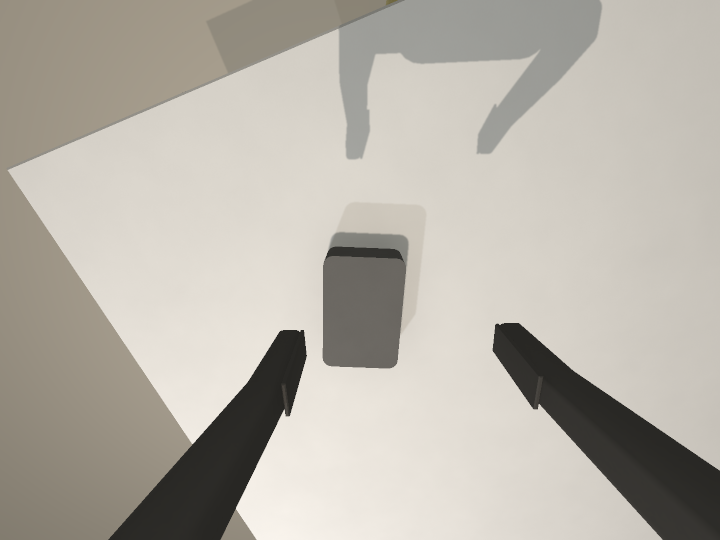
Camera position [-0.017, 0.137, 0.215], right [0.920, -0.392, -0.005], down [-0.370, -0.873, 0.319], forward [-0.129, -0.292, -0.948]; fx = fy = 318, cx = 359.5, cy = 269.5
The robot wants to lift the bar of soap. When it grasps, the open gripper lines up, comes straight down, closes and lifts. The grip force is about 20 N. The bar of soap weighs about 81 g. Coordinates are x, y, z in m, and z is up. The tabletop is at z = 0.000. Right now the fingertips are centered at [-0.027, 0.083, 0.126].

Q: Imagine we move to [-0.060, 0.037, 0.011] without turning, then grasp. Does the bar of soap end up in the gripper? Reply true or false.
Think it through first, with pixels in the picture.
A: Open fingertips: [320, 324] and [404, 322]
Their height above the table: 0.011 m
Way in: clear.
The fingers overlap it by 0.013 m from their tips.
Width at the pads: 0.052 m
Once gripped, the pads press on it about 5° from head-on.
Weight: about 81 g
Center of mass: [362, 308], 0.013 m horizontally from the middle of where it's gripped
The pads can hold that.
Answer: true
